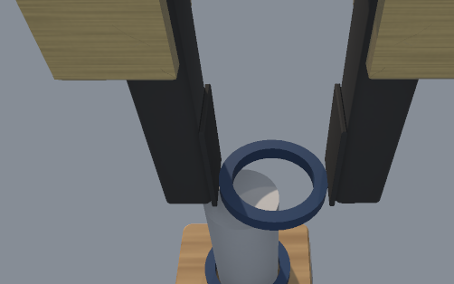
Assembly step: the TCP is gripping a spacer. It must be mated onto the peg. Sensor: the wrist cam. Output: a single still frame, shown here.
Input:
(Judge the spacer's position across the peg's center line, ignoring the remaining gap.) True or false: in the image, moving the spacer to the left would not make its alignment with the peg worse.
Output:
True

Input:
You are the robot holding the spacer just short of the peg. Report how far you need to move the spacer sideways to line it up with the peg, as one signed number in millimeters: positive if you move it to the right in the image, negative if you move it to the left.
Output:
-10 mm

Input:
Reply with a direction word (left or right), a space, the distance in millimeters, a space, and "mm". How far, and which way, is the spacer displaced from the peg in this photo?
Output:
right 10 mm

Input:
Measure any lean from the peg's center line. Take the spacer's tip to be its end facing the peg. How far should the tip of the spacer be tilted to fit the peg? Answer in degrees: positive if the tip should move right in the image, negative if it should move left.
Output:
+2°

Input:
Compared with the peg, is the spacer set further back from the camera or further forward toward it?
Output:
Further back

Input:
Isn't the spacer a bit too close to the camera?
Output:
No

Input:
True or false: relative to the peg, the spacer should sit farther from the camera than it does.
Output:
False
